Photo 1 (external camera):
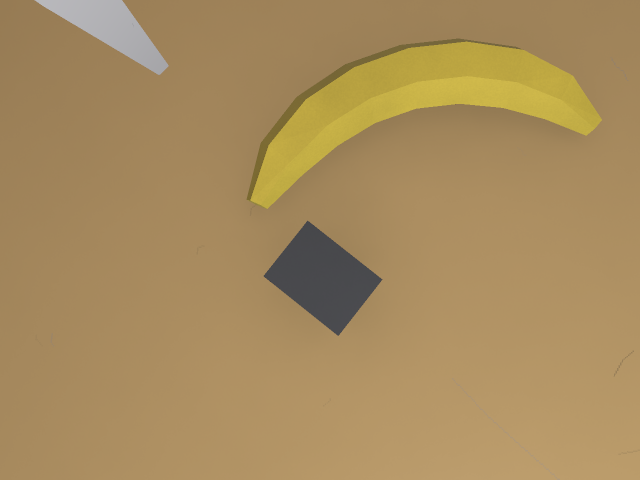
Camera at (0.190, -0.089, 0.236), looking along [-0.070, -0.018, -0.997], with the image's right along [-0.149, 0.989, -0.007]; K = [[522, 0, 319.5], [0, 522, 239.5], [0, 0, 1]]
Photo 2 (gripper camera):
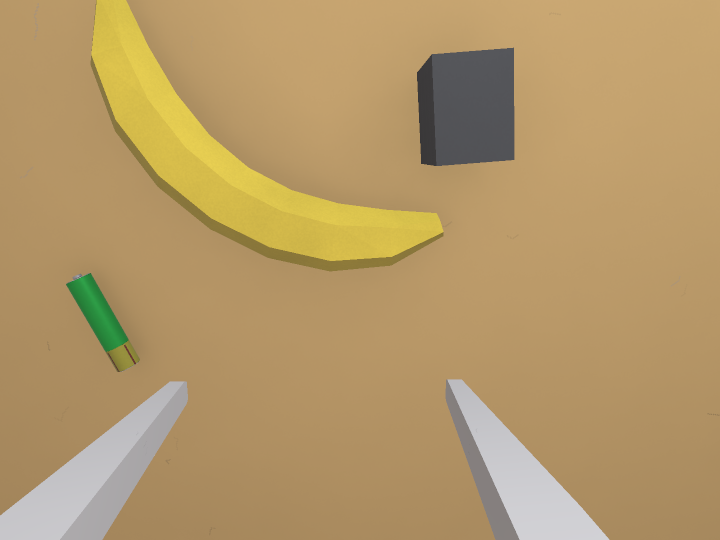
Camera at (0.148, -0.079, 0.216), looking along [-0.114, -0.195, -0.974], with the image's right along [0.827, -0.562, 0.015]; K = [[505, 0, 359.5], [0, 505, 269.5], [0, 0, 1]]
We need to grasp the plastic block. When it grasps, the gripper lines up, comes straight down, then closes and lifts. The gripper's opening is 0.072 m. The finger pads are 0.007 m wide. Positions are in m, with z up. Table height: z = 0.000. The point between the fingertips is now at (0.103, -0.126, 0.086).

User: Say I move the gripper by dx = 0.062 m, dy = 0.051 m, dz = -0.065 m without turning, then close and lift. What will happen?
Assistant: A finger hits the plastic block on the way in.

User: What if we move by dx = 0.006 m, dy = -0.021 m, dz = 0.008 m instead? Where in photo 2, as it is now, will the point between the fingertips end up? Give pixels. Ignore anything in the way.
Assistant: (375, 449)

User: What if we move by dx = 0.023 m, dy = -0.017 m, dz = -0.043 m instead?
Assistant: (404, 338)

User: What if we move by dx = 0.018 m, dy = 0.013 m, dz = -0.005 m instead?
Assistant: (343, 313)

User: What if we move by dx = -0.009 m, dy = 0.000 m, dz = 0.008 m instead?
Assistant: (286, 421)
